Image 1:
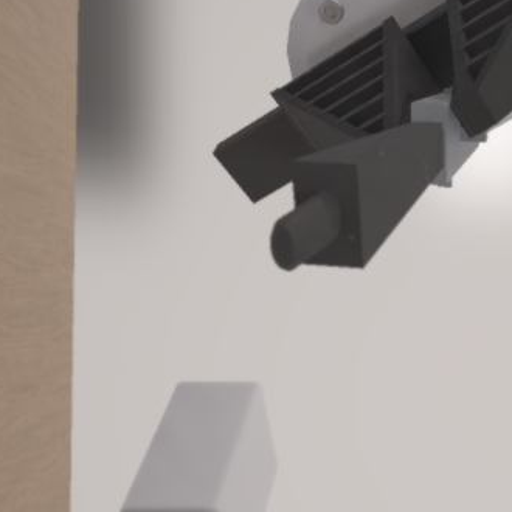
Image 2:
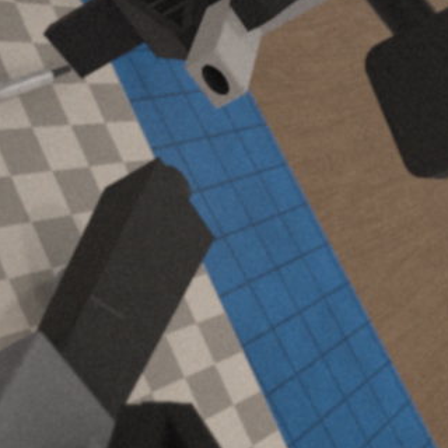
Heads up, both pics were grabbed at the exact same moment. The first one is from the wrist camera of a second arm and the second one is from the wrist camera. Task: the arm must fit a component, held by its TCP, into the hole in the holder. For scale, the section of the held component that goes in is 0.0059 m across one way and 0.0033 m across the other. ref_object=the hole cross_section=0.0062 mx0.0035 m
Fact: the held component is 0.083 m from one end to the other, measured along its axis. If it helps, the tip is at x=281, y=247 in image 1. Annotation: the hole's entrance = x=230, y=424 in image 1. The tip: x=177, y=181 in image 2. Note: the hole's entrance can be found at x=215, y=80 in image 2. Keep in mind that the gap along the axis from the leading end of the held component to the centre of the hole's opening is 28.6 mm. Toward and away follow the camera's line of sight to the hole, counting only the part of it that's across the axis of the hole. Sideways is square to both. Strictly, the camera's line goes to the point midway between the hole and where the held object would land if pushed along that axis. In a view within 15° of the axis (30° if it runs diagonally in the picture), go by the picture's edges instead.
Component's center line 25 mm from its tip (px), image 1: x=361, y=191
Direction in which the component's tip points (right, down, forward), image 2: [-0.06, -0.38, 0.92]
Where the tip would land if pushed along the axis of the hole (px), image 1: x=214, y=424

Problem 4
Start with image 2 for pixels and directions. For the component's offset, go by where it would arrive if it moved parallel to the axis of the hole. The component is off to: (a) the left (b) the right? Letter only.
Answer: a

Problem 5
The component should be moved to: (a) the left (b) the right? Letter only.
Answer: b
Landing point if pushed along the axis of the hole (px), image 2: x=209, y=83

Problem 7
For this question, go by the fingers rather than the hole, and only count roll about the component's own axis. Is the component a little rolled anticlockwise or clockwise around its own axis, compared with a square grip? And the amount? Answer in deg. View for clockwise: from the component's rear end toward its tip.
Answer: 30° anticlockwise
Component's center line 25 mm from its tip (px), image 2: x=142, y=249
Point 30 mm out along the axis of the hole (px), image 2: x=182, y=183
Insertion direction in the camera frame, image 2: [0.01, -0.63, 0.78]

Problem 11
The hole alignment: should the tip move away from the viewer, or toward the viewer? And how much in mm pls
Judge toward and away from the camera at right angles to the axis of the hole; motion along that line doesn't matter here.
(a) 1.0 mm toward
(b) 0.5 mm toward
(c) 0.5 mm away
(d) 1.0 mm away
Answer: a

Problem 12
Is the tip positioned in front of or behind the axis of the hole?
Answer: Behind
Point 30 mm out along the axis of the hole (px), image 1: x=296, y=241

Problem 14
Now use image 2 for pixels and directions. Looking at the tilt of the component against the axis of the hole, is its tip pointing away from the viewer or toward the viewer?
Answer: Away

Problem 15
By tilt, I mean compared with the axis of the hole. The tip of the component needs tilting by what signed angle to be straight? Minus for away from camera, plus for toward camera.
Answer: +17°
